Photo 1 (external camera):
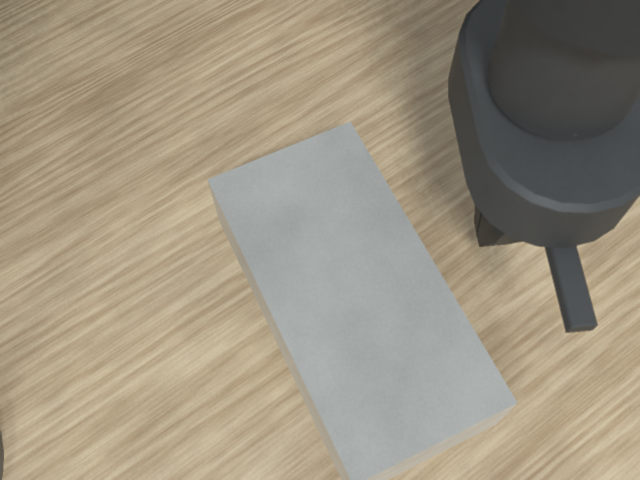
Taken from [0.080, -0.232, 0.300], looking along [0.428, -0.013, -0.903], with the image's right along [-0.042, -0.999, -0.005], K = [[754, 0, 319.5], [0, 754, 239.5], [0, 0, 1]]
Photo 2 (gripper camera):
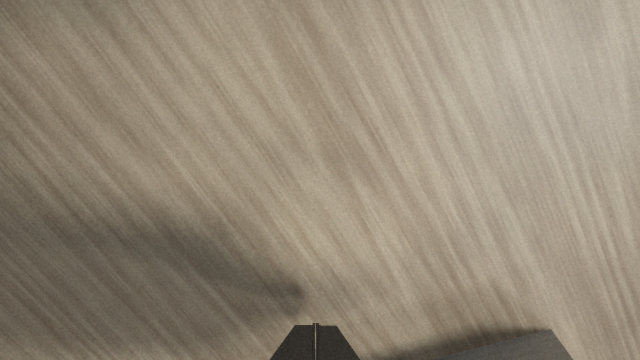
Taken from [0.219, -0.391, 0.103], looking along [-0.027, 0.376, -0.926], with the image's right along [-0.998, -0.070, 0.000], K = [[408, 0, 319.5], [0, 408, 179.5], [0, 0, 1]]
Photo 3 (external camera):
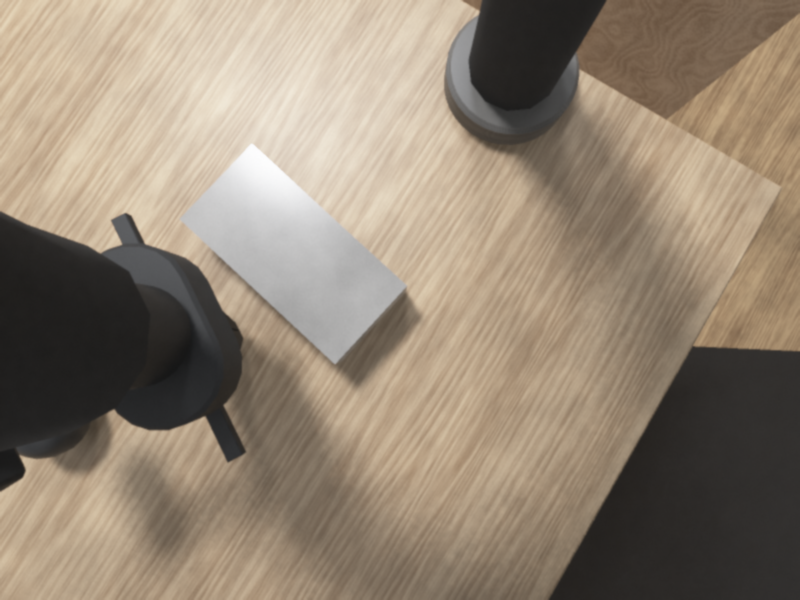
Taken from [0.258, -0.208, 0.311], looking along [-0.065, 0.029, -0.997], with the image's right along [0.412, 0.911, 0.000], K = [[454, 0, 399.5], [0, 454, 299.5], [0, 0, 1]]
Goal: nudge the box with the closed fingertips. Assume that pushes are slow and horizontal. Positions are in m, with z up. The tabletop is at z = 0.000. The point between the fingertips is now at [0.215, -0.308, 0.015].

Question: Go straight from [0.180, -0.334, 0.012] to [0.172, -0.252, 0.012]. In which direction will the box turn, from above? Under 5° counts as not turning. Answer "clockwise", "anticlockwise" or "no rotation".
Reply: clockwise
